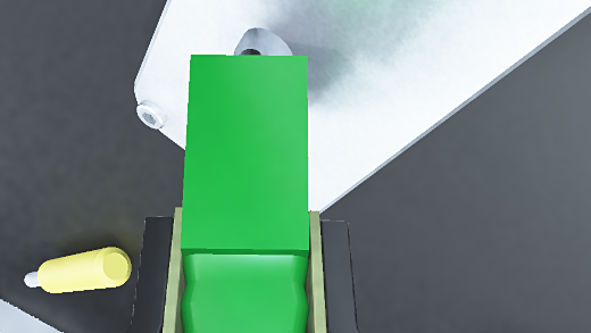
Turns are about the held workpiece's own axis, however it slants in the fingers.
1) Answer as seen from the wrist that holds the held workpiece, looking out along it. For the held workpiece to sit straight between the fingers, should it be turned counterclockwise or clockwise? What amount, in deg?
clockwise, 1°
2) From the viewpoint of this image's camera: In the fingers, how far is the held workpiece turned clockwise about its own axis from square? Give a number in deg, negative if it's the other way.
-1
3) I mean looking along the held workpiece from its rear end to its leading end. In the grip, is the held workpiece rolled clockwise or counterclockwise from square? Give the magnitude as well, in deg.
counterclockwise, 1°
